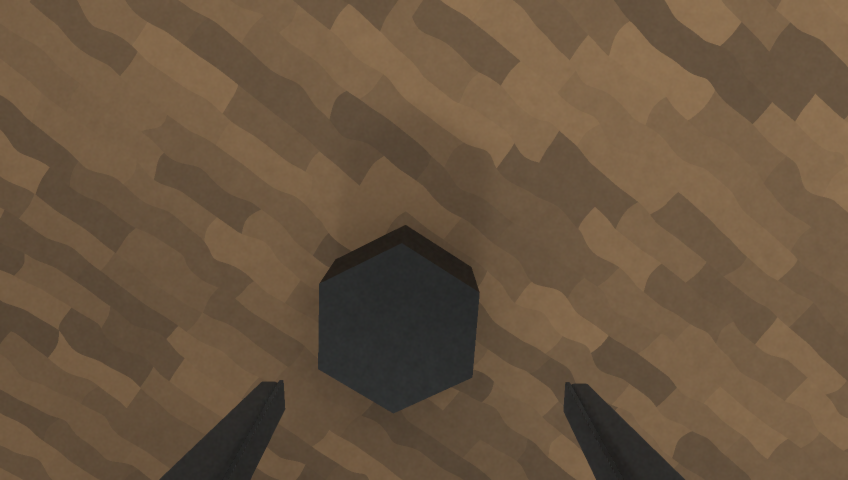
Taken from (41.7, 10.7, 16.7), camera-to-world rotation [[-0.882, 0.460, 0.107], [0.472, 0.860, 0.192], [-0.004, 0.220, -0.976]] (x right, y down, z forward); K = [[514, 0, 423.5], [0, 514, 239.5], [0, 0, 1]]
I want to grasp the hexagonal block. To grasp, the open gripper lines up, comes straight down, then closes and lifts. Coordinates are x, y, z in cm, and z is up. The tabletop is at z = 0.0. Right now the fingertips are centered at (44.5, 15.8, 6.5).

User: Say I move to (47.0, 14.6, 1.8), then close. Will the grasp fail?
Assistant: Yes
